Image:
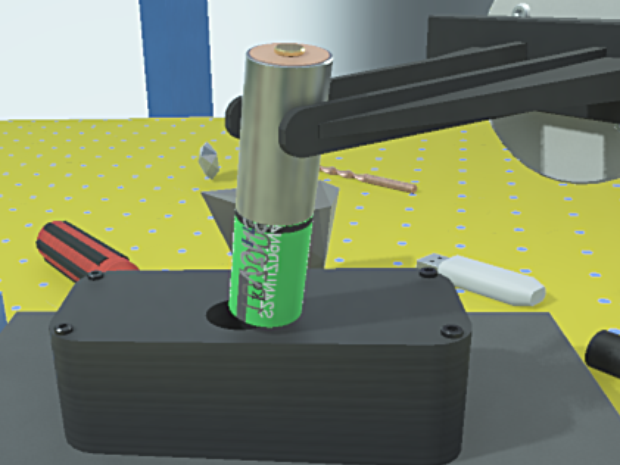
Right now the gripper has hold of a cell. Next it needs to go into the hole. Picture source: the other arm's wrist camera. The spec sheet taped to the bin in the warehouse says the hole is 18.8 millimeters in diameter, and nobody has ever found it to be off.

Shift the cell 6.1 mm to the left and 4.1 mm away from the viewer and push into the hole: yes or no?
No. Tilt the cell's upper end 6° to the left and 9° away from the viewer, pivoting on its bottom. Then make that move, and slide it straight in.

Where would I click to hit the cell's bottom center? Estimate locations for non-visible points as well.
(265, 307)

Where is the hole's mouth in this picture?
(241, 313)

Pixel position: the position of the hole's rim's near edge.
(241, 330)

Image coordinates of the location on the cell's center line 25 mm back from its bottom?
(273, 220)

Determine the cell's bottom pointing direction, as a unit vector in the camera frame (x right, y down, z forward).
[0.01, 0.85, 0.53]

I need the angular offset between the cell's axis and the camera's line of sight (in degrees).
56°

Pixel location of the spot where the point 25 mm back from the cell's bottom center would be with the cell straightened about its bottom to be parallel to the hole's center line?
(262, 214)

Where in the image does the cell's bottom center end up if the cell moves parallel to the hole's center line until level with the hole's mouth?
(265, 320)
